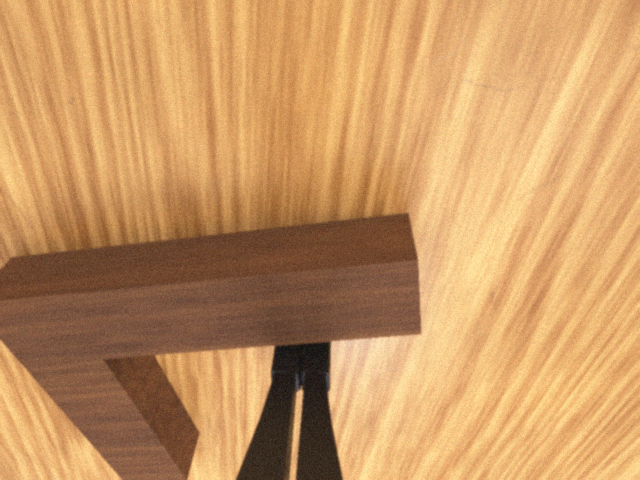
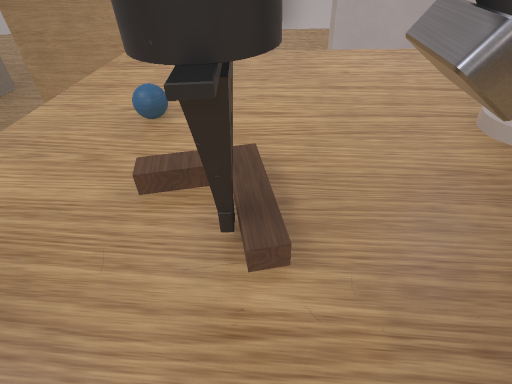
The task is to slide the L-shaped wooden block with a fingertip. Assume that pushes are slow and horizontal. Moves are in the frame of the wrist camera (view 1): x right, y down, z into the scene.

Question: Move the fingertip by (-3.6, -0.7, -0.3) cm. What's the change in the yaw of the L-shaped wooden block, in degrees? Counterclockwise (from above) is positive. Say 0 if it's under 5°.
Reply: 10

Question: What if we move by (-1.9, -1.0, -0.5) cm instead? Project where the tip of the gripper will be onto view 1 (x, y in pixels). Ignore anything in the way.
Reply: (240, 306)

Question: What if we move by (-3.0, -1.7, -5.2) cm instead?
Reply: (147, 304)

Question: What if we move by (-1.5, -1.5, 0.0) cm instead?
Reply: (258, 288)
